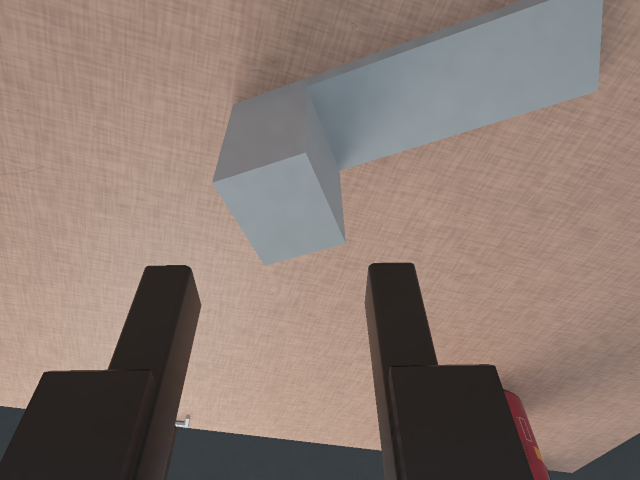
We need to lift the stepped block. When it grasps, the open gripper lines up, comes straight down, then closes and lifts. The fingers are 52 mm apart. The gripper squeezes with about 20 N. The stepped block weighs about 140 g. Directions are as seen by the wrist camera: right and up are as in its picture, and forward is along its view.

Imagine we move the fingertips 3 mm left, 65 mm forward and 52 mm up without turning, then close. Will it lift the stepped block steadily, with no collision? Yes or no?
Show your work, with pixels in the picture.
Open fingertips: (230, 156) and (345, 155)
Their height above the table: 20 mm
Way in: clear.
The fingers overlap it by 42 mm from their tips.
Width at the pads: 46 mm
Once gripped, the pads press on it about 5° from head-on.
Weight: about 140 g
Center of mass: (339, 142), 25 mm horizontally from the middle of where it's gripped
The pads can hold that.
Answer: Yes
